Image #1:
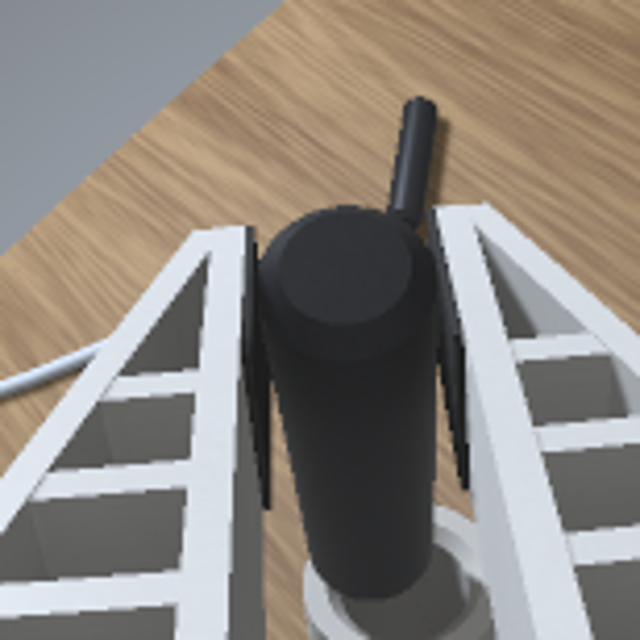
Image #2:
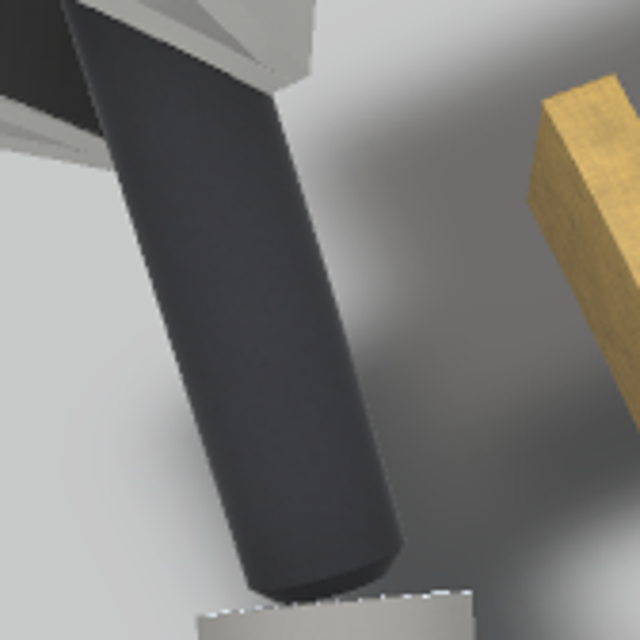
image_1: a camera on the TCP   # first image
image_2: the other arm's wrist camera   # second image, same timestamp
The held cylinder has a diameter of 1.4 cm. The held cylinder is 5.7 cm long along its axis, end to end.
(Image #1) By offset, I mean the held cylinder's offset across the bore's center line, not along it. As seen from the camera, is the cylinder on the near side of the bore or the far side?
far

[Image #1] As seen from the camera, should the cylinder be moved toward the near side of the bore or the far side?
near

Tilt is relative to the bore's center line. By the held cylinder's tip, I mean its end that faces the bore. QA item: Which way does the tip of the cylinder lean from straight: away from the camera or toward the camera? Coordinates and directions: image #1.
The tip leans 16° away from the camera.

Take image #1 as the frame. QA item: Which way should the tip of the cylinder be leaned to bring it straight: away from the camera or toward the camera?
The tip should be leaned 16° toward the camera.

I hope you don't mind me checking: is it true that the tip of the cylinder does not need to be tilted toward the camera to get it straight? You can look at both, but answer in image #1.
No

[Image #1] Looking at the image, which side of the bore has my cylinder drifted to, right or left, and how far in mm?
Left, 3.4 mm
